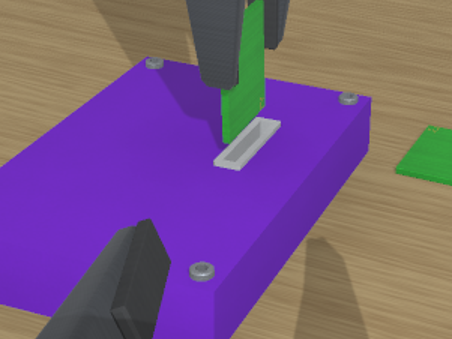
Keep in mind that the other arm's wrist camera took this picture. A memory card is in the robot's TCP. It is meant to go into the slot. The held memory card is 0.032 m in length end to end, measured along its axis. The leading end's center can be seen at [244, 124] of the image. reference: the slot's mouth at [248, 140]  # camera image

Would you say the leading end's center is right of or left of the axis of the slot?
left
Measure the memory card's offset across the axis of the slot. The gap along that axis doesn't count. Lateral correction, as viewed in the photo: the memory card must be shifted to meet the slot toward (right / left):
Right
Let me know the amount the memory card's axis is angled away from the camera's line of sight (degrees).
63°
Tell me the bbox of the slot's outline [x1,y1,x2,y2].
[222, 120, 272, 162]
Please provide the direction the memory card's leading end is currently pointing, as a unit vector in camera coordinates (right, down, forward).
[-0.01, 0.89, 0.45]
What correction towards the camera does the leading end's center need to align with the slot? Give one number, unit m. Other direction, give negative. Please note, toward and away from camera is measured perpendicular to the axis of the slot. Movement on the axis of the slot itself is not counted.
0.000
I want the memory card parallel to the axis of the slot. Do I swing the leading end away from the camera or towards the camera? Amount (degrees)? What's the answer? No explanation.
towards, 1°
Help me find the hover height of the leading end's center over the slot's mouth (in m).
0.005 m
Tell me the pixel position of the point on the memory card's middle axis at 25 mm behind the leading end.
[242, 39]
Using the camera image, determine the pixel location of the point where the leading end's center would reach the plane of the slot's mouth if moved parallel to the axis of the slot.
[244, 140]
